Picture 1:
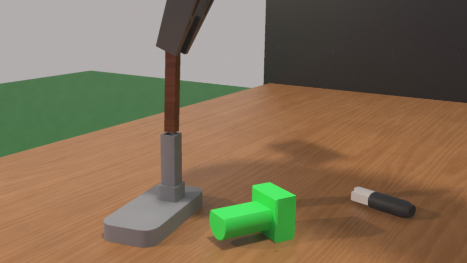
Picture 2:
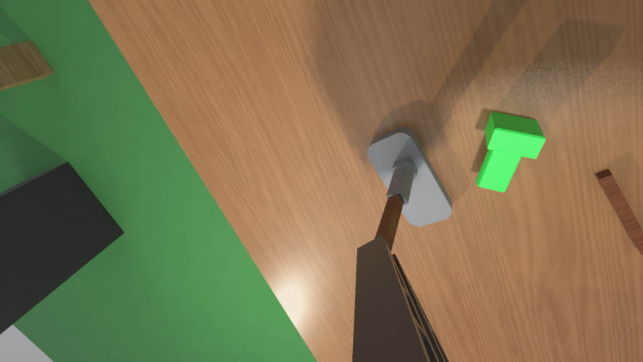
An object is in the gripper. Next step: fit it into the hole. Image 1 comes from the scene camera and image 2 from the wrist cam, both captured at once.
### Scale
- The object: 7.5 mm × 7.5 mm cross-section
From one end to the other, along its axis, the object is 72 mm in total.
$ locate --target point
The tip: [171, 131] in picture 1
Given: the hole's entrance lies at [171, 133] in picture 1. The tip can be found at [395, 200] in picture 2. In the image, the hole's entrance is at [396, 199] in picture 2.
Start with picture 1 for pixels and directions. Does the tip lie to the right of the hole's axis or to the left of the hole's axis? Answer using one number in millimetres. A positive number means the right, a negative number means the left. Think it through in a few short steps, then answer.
Tip at [171, 131], hole at [171, 133]
Gap along the axis ≈ 1.5 mm
Pushed straight in, it lands at [171, 133]
Its miss has a component of 0.6 px to the right
Scale that way ≈ 1.49 px/mm
Offset = 0.6 / 1.49 = 0.4 mm
Final answer: 0.4
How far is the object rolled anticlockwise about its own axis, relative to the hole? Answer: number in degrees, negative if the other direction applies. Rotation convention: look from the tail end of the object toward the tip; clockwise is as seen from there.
0
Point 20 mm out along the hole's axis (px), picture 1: [170, 104]
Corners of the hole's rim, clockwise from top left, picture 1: [163, 134], [168, 131], [178, 133], [173, 135]
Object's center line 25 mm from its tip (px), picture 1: [172, 94]
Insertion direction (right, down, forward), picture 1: [-0.02, 0.97, 0.24]
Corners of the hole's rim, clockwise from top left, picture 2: [388, 197], [399, 193], [404, 202], [394, 206]
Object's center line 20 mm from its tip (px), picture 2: [390, 217]
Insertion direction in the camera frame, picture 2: [0.32, -0.52, 0.79]
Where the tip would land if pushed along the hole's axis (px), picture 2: [396, 198]
